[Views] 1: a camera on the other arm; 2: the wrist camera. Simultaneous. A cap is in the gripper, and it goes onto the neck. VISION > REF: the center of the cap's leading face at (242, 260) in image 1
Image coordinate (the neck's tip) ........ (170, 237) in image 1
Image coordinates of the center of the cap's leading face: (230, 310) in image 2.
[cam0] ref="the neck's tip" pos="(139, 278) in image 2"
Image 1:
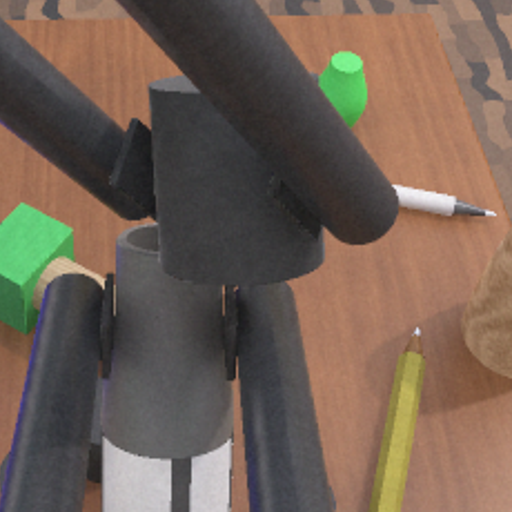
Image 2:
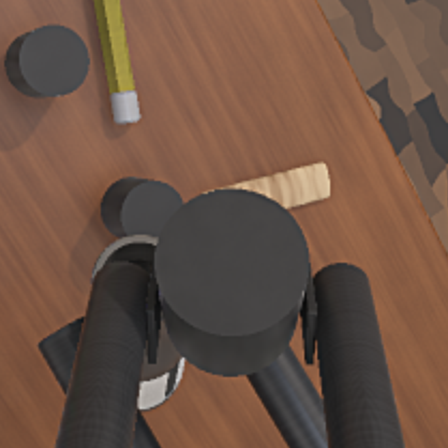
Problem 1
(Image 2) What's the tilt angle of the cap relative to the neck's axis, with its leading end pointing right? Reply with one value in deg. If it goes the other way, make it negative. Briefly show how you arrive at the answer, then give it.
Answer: Leading end at (230, 310)
20 mm back along its center line: (231, 274)
If it were straight, that would be at (242, 273)
The difference has a component of 10.6 px left
At about 6.17 px/mm, that's 10.6 / 6.17 = 1.7 mm
Its tail end leans asin(1.7 / 20) = 5° that way, so its leading end points right
Answer: 5

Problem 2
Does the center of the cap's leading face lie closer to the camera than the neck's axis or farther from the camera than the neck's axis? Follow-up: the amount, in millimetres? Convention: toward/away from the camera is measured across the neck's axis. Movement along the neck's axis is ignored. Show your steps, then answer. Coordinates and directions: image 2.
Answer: Image 2: leading end at (230, 310), neck at (139, 278)
Image 1: leading end at (242, 260), neck at (170, 237)
Let g be the gap along the axis, d the offset away from image 2's camera, and s the offset to the right in image 2
s ≈ 17.3 mm
In image 2 it looks -5.2 mm out along the axis: 0.32 g + 0.94 d - 0.14 s = -5.2
In image 1 it looks -3.2 mm out along the axis: 0.95 g + 0.23 d - 0.21 s = -3.2
Solving: g = 1.3 mm, d = -3.4 mm
Answer: 3.4 mm closer

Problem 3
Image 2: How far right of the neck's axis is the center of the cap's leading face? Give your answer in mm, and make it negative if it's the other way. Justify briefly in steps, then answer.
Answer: Leading end at (230, 310), neck at (139, 278)
Gap along the axis ≈ 1.2 mm
Pushed straight on, it lands at (230, 312)
Its miss has a component of 94.9 px right
Scale that way ≈ 5.5 px/mm
Offset = 94.9 / 5.5 = 17.3 mm
Answer: 17.3
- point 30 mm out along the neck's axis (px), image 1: (173, 51)
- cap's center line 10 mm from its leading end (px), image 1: (238, 195)
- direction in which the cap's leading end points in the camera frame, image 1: [0.06, 0.98, 0.21]
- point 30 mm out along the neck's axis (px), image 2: (141, 215)
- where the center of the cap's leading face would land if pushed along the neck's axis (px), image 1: (241, 268)

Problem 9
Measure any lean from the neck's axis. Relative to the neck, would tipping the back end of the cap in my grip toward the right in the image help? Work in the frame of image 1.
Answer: Yes

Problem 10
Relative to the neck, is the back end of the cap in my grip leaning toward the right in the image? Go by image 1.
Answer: No
